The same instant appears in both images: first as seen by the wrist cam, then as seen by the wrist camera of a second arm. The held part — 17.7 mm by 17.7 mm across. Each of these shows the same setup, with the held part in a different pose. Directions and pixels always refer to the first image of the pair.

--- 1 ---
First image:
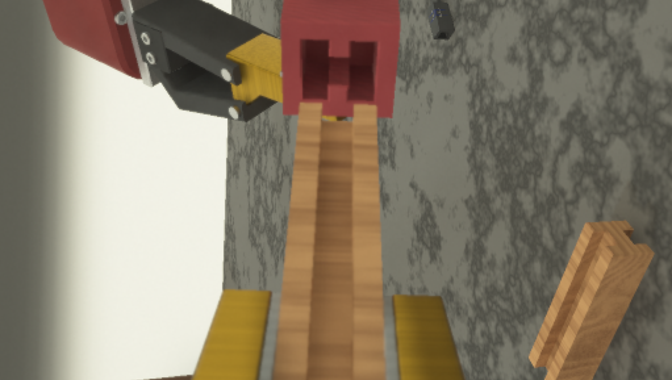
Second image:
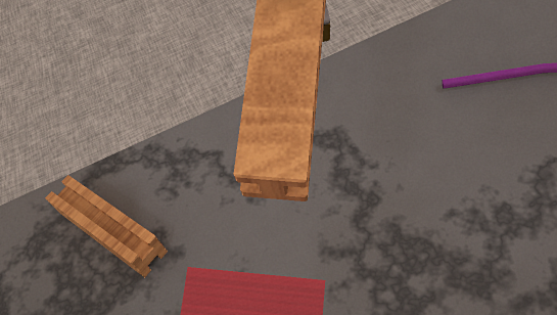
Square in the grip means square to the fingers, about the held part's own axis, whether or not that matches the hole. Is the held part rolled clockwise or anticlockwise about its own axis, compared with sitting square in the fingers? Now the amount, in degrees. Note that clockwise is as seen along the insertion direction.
0°
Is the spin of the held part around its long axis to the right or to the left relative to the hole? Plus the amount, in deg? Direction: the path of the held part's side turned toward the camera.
0°
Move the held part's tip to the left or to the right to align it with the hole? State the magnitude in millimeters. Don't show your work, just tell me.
0.0 mm
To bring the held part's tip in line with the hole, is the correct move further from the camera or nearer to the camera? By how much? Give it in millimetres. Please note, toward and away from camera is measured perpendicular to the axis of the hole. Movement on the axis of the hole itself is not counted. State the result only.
0.0 mm
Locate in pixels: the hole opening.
x=339, y=72

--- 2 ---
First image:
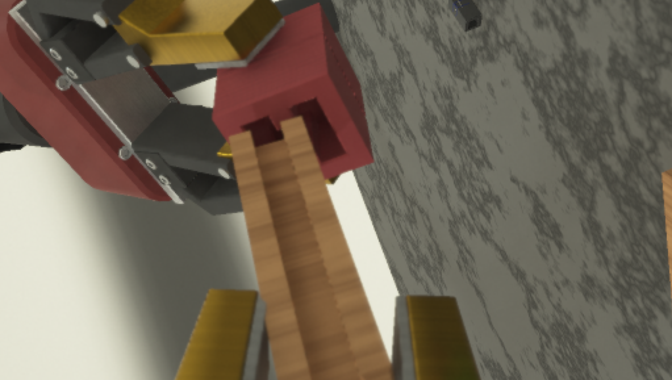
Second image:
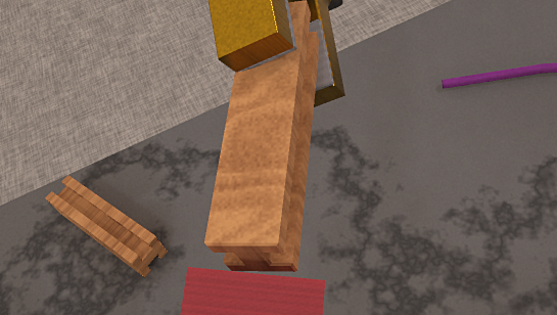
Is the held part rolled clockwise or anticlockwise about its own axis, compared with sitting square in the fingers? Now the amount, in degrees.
12° anticlockwise
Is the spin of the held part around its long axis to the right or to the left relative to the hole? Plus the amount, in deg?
13° right
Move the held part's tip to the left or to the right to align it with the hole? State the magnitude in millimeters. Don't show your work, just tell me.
5.6 mm right
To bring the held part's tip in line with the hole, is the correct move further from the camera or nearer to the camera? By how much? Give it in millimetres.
0.1 mm further
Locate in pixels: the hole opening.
x=295, y=141
